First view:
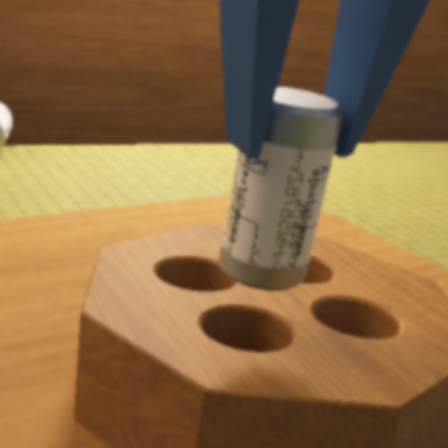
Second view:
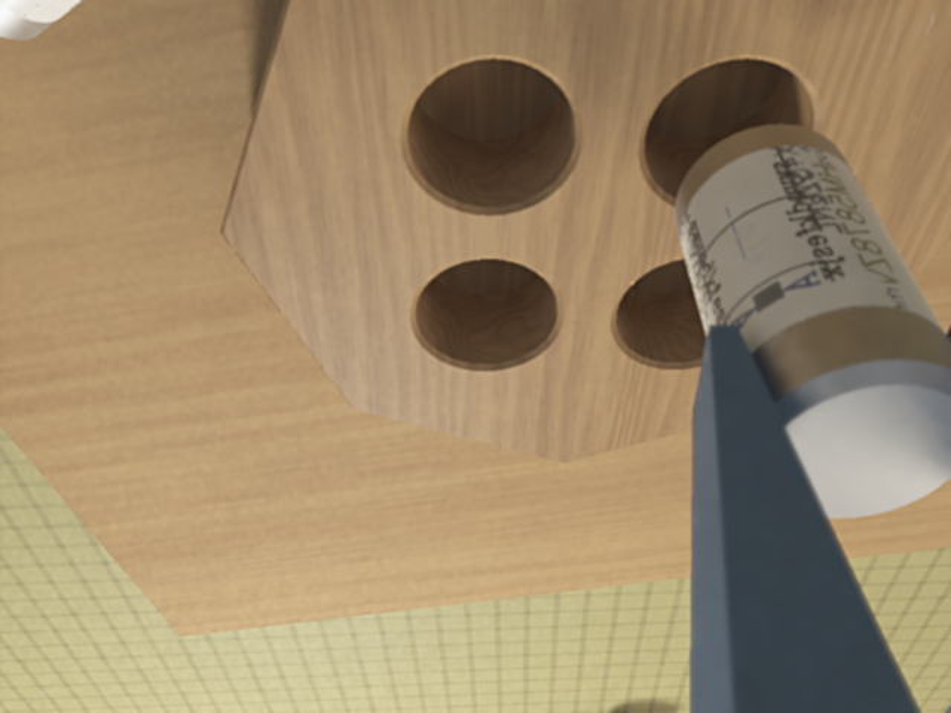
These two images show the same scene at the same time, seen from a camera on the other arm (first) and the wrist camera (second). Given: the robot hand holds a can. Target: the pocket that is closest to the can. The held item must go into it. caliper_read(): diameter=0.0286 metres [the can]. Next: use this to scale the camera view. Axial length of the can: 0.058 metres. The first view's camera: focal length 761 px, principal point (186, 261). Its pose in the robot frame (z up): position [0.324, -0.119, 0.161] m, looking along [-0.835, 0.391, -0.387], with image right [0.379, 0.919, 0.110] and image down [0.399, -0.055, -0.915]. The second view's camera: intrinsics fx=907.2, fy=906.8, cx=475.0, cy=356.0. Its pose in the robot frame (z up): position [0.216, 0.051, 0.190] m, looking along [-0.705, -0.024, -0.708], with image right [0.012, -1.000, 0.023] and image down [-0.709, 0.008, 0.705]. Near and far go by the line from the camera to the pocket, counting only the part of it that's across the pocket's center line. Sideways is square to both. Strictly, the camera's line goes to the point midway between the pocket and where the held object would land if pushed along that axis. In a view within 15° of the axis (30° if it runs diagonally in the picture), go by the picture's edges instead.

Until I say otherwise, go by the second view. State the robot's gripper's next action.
Swing the can's tail end 2.4 degrees away from the camera, pivoting on its leading end. Move the can 2 mm away from the camera. Then slide it straight in.
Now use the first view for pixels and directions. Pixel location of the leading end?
(260, 273)
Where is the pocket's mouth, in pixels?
(247, 327)
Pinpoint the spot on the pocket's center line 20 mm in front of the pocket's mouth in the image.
(256, 273)
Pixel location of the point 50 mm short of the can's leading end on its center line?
(291, 123)
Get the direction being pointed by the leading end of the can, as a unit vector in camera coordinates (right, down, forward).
[-0.15, 0.90, 0.41]
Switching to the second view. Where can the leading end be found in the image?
(758, 195)
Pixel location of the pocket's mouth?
(729, 140)
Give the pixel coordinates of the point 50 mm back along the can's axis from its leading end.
(847, 410)
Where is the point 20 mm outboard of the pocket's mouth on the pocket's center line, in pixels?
(755, 203)
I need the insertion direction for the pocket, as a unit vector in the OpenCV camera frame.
[-0.02, -0.71, 0.71]
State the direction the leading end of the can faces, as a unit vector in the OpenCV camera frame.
[0.00, -0.68, 0.73]
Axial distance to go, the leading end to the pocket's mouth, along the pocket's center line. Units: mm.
21 mm
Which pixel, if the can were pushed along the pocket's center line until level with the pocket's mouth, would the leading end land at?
(731, 129)
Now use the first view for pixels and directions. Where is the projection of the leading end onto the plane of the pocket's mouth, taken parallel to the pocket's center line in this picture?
(251, 330)
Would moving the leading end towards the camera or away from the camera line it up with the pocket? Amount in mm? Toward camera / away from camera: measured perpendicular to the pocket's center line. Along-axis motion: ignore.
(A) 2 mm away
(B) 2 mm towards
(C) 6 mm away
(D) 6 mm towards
A
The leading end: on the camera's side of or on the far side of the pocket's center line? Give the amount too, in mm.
Camera's side, 2 mm
